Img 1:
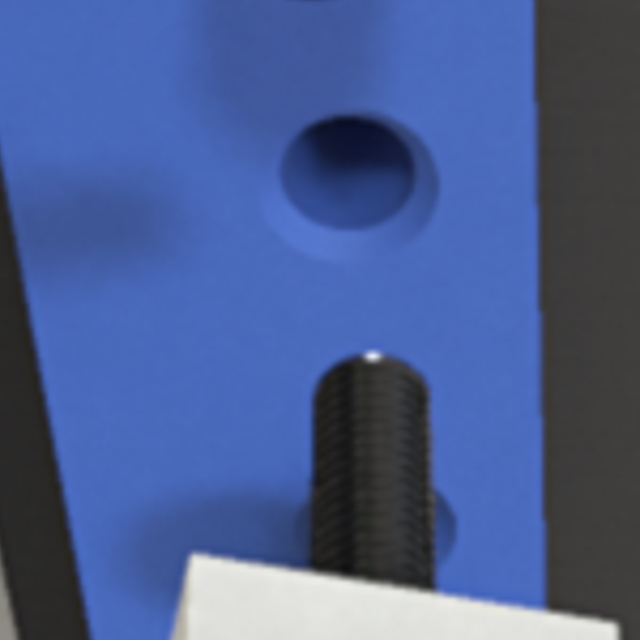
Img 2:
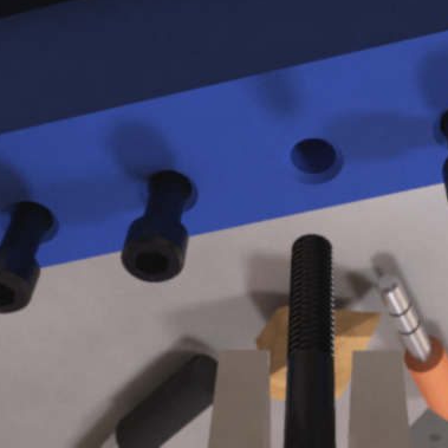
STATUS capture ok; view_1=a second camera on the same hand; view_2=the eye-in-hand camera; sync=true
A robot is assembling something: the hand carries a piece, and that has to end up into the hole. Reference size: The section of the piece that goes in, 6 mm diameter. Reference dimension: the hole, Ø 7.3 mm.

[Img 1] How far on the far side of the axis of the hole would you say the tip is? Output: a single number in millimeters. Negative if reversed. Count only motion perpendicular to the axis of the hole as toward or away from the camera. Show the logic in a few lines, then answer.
Img 1: tip at (371, 398), hole at (347, 187)
Img 2: tip at (312, 248), hole at (313, 161)
Let g be the gap along the axis, d the offset away from img 1's camera, and s the offset to the right in img 1
s ≈ 1.2 mm
In img 1 it looks 10.0 mm out along the axis: 0.56 g + 0.83 d - 0.01 s = 10.0
In img 2 it looks 0.0 mm across the axis (right is positive): -0.98 d + 0.22 s = 0.0
Solving: g = 17.5 mm, d = 0.3 mm
Final answer: 0.3
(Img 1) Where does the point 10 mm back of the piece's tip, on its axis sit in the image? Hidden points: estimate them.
(372, 534)
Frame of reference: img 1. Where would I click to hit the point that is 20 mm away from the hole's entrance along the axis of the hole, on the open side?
(347, 428)
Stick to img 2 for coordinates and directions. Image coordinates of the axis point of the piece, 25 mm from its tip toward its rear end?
(310, 410)
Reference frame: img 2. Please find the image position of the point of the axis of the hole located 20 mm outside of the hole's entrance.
(311, 256)
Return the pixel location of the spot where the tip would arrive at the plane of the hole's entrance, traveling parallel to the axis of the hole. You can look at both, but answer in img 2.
(313, 166)
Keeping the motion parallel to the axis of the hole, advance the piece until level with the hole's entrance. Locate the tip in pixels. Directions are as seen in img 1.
(369, 191)
